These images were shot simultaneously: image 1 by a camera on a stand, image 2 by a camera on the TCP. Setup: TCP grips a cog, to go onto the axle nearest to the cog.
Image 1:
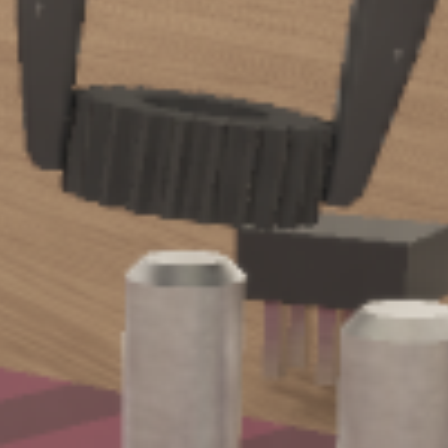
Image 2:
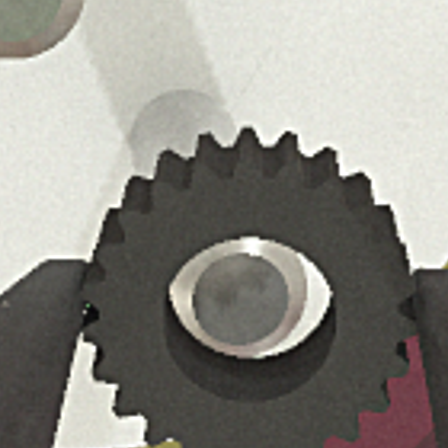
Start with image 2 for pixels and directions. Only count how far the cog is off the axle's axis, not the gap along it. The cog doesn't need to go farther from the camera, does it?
Yes, it does.

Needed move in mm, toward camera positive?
-3.7 mm

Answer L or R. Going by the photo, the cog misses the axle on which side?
R

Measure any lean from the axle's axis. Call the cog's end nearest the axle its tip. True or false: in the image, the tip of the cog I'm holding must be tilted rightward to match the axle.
False
